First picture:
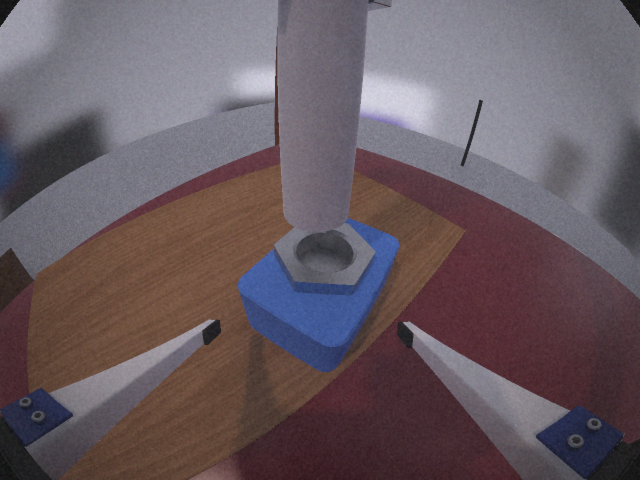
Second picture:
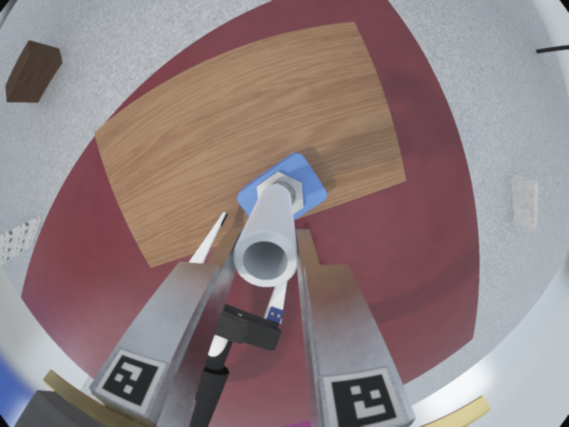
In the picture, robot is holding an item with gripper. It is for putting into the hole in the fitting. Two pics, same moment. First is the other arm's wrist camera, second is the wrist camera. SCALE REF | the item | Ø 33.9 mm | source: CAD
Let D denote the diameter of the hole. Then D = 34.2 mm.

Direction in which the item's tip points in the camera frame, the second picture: [0.00, -0.30, 0.95]
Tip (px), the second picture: [275, 199]
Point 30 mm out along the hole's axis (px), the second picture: [281, 203]
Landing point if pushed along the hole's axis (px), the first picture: [313, 247]
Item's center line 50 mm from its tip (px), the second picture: [272, 213]
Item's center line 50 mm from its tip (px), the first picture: [319, 115]
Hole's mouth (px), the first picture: [325, 248]
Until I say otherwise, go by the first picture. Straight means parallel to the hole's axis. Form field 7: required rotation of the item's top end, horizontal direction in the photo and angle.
Right, 2°
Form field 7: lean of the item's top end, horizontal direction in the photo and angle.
Left, 2°
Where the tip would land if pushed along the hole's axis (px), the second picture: [275, 194]
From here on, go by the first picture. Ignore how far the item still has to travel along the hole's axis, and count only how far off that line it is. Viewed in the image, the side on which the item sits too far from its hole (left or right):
Left
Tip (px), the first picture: [316, 211]
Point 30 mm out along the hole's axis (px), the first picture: [330, 205]
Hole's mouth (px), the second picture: [280, 197]
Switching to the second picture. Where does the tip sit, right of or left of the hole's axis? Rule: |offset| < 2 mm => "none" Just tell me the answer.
Left
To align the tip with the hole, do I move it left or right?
Right
